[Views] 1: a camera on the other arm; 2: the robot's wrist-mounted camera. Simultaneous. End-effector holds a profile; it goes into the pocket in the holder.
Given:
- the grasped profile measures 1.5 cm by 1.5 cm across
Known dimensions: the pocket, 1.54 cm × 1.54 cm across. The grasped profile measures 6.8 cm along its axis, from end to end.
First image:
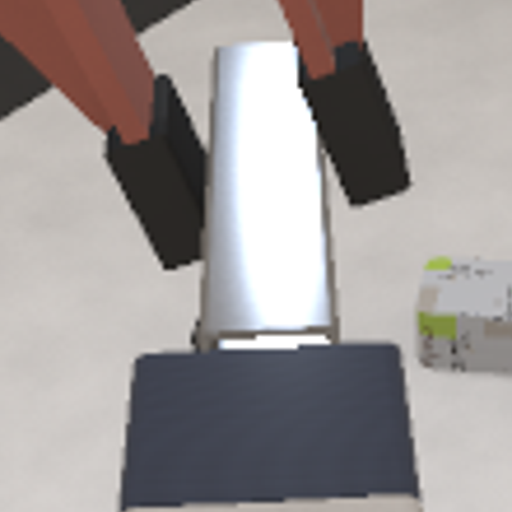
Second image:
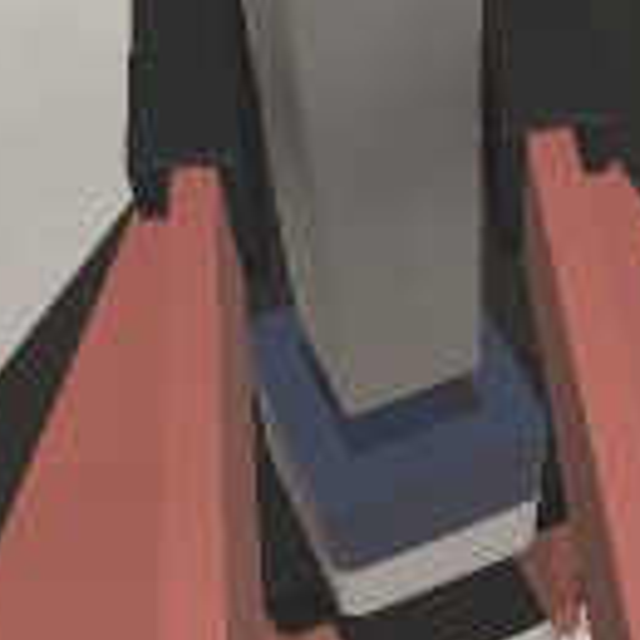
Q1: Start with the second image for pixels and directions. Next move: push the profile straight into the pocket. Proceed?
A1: Yes. It's lined up and straight, so slide it straight in.
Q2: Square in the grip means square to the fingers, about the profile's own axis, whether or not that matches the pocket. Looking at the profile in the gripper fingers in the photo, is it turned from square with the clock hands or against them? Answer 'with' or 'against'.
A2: against
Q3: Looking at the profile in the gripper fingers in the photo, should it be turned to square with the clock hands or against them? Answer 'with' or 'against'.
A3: with
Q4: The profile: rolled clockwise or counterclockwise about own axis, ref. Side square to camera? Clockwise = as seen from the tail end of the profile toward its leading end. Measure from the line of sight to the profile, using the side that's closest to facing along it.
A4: Counterclockwise
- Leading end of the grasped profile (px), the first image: (272, 383)
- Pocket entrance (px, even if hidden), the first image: (273, 447)
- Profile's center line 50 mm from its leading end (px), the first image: (268, 148)
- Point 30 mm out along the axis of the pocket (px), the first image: (270, 276)
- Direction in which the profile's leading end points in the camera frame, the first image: [0.03, 0.53, -0.85]
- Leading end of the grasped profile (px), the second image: (386, 336)
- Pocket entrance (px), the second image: (390, 376)
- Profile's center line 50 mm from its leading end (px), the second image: (359, 42)
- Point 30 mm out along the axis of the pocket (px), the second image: (378, 239)
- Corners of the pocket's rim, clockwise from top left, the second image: (299, 346), (426, 299), (484, 405), (352, 458)
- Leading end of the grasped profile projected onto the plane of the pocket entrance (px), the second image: (390, 377)
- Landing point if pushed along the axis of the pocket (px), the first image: (273, 446)
